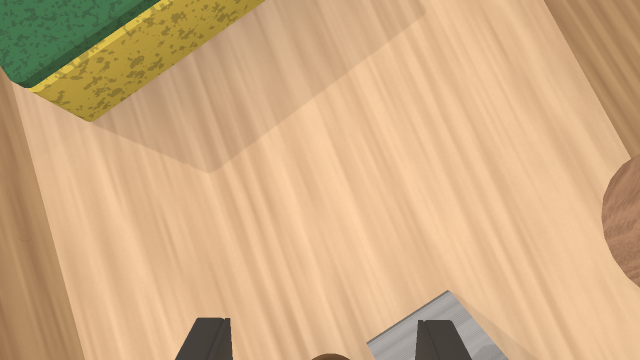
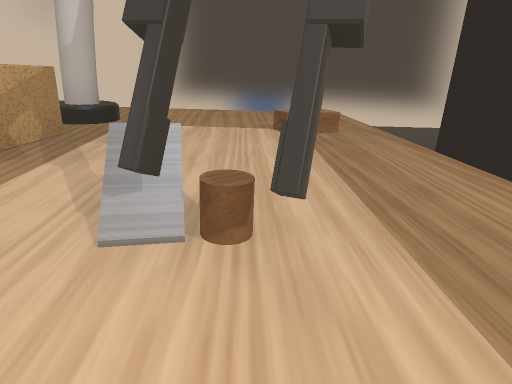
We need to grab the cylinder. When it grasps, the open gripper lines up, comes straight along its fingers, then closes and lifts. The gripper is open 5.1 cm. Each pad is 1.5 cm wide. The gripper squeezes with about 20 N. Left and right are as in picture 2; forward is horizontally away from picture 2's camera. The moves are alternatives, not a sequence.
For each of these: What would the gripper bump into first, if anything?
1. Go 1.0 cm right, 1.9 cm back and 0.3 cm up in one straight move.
Nothing
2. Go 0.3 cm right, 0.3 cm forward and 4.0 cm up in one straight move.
Nothing
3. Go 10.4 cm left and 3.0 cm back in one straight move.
Nothing
